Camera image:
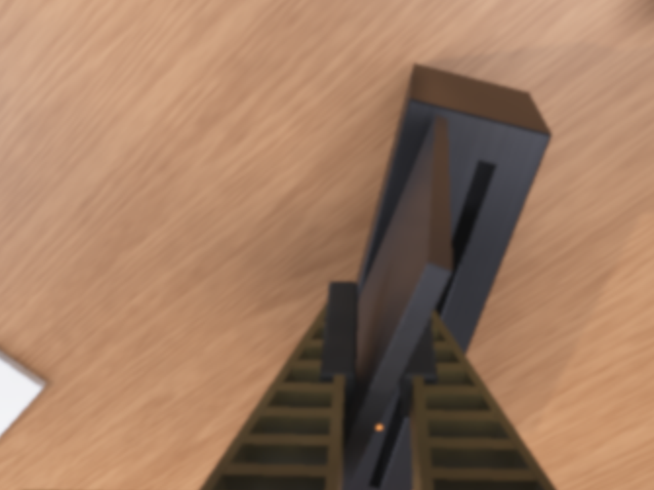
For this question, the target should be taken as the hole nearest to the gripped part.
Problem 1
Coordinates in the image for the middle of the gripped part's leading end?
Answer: (401, 213)

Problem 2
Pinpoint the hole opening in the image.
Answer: (455, 256)

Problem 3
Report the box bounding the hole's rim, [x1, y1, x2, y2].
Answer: [420, 161, 495, 337]

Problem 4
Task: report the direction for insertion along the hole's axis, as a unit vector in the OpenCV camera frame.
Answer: [0.11, -0.45, 0.89]

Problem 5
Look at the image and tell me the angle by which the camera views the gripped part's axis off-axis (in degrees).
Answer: 22°

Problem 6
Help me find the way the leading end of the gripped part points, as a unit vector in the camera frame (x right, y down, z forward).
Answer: [0.12, -0.40, 0.91]

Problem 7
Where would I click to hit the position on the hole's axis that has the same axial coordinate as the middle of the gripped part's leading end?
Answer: (455, 262)

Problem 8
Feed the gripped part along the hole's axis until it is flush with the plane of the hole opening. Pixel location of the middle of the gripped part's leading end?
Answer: (401, 207)

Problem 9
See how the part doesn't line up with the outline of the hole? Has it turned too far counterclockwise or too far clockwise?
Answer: clockwise

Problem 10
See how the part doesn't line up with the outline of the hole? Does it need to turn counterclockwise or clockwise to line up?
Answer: counterclockwise

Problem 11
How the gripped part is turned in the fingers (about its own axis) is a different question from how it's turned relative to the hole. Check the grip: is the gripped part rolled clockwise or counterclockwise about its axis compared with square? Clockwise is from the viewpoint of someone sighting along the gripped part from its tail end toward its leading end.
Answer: Clockwise

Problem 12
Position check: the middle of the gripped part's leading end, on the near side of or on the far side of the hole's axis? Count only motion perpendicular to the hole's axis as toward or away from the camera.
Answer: Near side

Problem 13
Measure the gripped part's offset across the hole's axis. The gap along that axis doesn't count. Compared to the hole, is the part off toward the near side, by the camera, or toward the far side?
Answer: Toward the near side, 14.4 mm.

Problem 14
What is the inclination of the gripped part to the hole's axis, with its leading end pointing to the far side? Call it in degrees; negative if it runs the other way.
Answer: 3

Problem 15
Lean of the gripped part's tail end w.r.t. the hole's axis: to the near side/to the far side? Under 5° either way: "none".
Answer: none
